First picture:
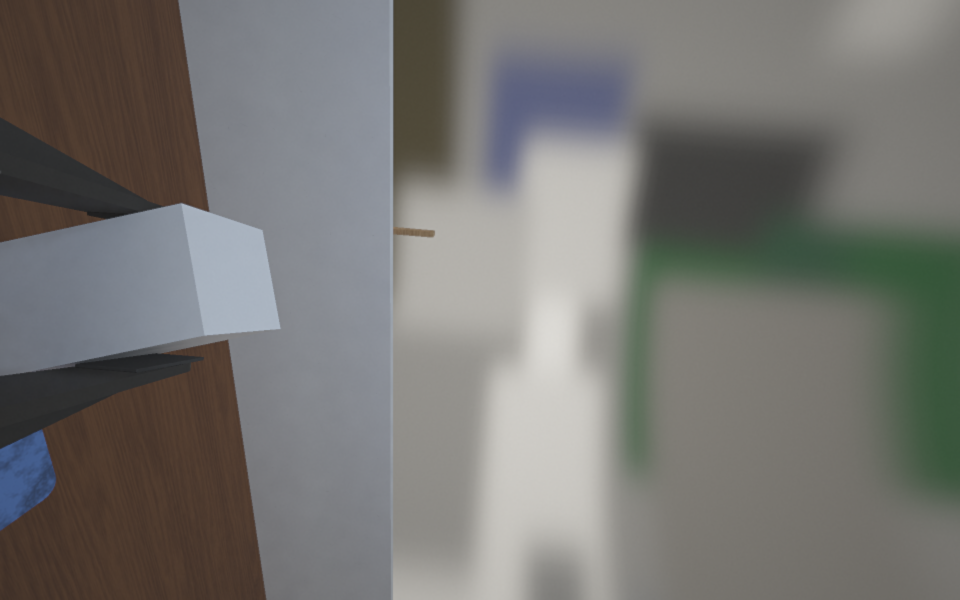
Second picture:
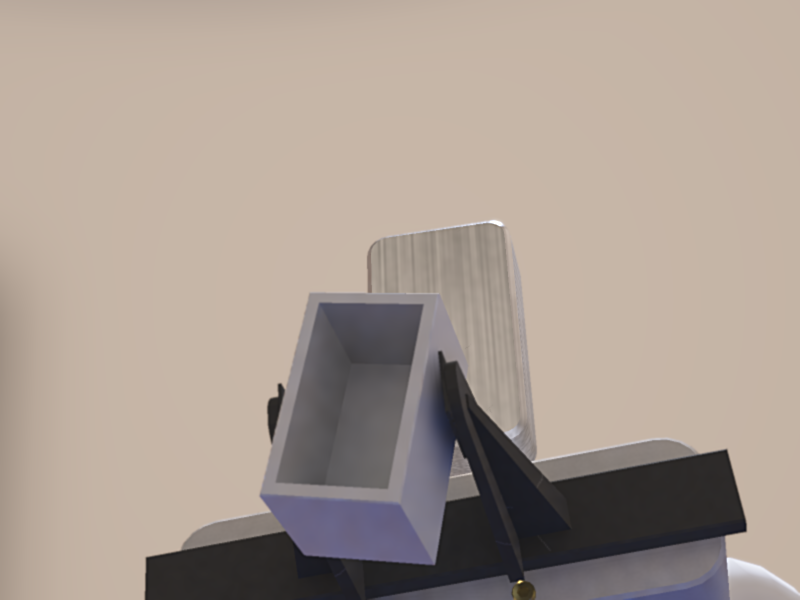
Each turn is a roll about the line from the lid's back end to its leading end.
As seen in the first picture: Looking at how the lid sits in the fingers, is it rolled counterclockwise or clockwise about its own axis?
counterclockwise

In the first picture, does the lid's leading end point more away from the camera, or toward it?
away

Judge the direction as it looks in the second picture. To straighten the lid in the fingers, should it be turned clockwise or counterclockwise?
counterclockwise
